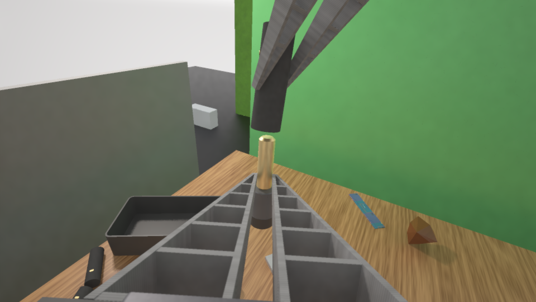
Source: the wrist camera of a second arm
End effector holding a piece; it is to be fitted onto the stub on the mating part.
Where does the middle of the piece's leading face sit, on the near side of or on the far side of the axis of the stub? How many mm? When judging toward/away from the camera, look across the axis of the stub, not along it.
Hard to tell from this view: somewhere between 12.0 mm to the near side and 1.0 mm to the near side. A closer look or another angle would help.
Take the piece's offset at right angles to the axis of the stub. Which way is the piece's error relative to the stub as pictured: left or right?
Left
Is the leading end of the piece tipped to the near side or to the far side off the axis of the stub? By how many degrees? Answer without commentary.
4° to the near side
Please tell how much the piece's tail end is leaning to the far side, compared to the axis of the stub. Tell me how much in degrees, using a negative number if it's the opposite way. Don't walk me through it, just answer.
4
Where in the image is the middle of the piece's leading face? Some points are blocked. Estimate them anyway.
(265, 129)
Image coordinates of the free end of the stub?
(267, 136)
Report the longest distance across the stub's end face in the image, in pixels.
12
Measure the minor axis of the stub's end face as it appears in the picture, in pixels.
3
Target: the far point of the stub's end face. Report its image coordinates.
(267, 135)
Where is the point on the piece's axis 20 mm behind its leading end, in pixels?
(269, 99)
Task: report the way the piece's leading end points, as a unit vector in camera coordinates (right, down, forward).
[-0.14, 0.95, 0.28]
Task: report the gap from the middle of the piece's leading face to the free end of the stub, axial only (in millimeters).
6.5
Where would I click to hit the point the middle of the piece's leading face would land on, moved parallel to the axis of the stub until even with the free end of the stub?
(264, 138)
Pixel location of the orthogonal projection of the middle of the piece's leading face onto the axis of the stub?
(268, 127)
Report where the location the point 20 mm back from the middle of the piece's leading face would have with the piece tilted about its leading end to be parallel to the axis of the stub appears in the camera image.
(267, 99)
